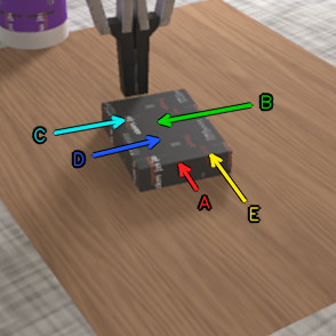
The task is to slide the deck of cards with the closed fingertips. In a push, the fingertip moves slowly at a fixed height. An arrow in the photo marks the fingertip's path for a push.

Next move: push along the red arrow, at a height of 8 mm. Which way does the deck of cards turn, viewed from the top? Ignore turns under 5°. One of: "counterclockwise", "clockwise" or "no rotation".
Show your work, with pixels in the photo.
The push goes from (196, 189) to (180, 164).
In the photo, it goes mostly up.
The center of mass is at (163, 136).
The push's line passes through the center of mass.
Pushing up, through the center of mass, slides it with almost no turn.
Answer: no rotation
